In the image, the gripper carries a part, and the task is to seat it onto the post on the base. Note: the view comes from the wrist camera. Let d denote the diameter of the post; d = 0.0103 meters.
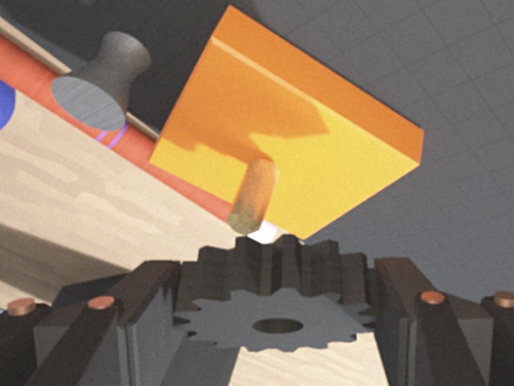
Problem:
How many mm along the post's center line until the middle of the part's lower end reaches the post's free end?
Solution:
12.6 mm

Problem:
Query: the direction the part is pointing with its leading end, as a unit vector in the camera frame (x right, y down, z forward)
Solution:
[-0.03, -0.82, 0.56]

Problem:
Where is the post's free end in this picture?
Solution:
[241, 229]

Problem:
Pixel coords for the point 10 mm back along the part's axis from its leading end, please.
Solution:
[278, 316]

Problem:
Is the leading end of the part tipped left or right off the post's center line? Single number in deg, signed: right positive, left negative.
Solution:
-14

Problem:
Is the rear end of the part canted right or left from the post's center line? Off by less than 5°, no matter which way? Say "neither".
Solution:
right

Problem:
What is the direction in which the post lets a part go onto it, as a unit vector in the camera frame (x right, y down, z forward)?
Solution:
[0.22, -0.79, 0.58]

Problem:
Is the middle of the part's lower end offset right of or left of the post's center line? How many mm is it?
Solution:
right, 14.3 mm

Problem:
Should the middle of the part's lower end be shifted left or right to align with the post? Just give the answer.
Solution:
left

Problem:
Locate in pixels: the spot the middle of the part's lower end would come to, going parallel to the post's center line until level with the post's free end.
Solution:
[291, 238]

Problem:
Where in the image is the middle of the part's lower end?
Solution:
[279, 278]

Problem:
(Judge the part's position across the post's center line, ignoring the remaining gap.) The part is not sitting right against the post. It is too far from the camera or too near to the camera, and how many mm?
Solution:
Too near to the camera, by 4.7 mm.

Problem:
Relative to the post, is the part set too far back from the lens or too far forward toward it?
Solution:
Too far forward toward the lens, 4.7 mm.

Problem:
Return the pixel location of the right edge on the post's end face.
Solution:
[251, 232]
